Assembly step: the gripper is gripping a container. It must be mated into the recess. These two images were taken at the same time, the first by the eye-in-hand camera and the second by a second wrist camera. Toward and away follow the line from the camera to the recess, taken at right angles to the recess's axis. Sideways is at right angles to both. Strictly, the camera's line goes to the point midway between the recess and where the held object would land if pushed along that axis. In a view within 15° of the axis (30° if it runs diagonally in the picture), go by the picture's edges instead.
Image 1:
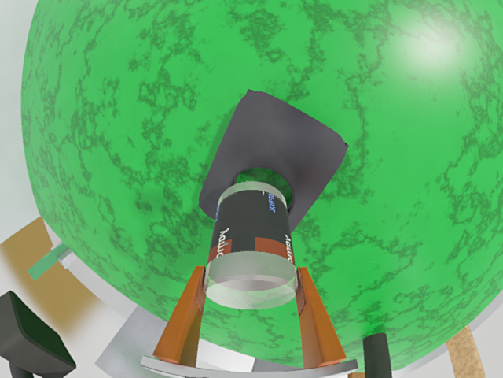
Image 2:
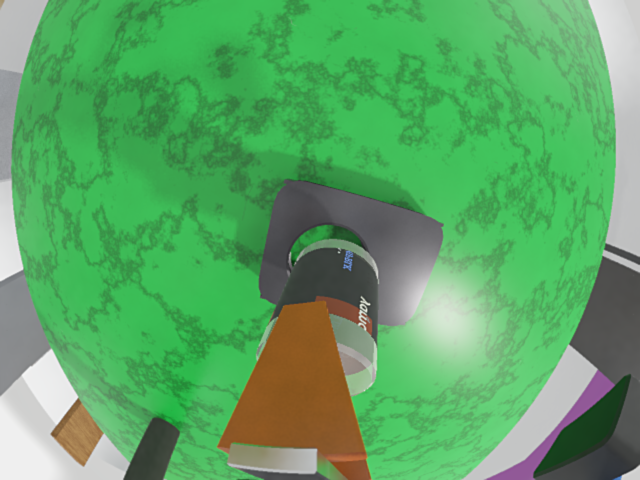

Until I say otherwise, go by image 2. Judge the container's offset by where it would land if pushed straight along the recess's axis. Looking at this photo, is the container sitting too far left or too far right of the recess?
It's sitting too far right.

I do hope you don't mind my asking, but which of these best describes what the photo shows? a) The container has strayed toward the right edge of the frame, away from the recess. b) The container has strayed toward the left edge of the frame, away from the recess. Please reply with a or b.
a

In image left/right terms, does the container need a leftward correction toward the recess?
Yes

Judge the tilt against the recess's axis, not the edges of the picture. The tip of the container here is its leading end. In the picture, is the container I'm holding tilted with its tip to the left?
No

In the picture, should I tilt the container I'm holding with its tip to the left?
Yes

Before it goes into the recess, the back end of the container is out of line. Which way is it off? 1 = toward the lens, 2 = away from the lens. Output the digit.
2

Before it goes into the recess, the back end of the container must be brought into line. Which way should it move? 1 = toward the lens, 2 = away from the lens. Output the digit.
1

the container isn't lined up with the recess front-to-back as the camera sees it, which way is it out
forward, toward the camera
